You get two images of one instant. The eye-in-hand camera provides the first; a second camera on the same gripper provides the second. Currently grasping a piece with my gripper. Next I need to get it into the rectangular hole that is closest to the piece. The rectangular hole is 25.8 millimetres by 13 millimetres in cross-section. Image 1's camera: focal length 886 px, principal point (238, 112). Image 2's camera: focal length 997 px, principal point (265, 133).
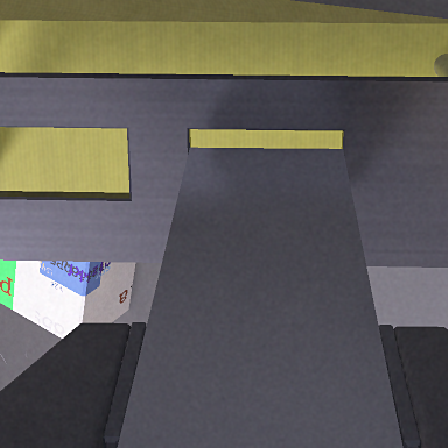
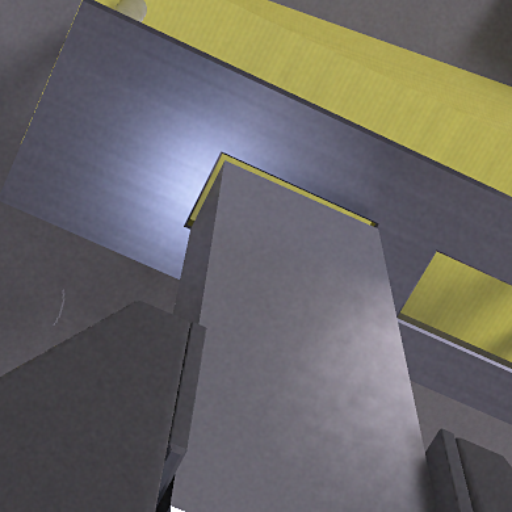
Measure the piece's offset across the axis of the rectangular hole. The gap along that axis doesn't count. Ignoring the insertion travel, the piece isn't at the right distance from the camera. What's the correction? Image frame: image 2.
Move it farther from the camera.
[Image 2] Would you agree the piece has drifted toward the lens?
Yes
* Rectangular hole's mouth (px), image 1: (265, 166)
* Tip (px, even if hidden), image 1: (266, 179)
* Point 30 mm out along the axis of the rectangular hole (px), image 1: (265, 251)
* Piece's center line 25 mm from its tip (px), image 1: (264, 250)
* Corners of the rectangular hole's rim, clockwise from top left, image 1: (189, 130), (343, 131), (340, 202), (190, 200)
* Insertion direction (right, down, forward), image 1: [0.03, -0.33, 0.94]
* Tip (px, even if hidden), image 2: (284, 225)
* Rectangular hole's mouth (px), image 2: (281, 225)
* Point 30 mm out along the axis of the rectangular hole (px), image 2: (279, 326)
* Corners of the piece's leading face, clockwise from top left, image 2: (229, 167), (366, 228), (337, 281), (201, 222)
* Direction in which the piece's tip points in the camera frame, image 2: [0.02, -0.33, 0.94]
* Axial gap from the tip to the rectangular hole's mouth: 3 mm
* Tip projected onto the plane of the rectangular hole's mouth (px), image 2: (284, 218)
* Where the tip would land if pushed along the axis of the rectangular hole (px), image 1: (266, 173)
